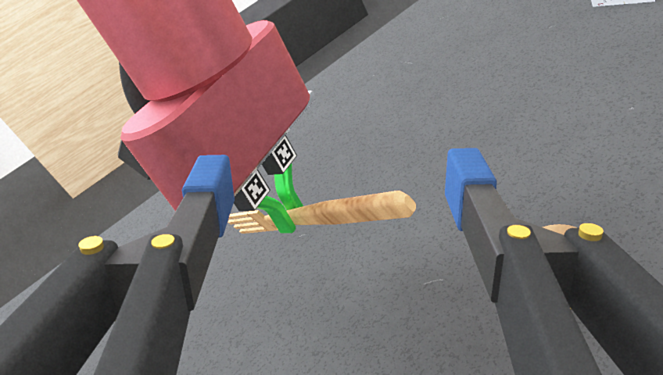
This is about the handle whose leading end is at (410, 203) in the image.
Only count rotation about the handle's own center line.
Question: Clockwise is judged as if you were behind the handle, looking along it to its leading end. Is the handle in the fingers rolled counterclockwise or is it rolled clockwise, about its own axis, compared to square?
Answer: Clockwise
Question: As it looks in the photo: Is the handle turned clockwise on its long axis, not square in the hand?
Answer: No
